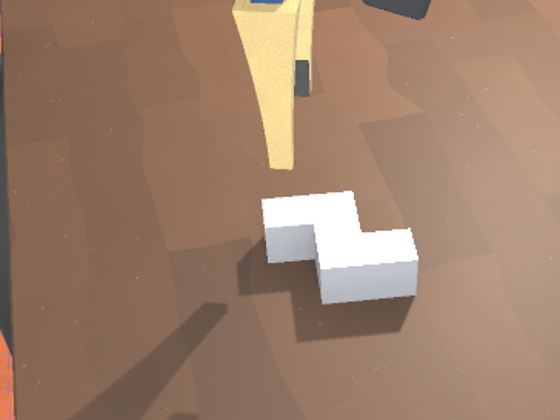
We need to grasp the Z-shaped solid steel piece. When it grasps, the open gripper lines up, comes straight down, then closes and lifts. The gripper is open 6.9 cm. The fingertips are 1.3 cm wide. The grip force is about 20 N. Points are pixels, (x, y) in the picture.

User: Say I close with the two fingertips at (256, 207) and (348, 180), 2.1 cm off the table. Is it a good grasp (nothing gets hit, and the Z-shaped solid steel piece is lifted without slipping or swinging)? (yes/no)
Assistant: no
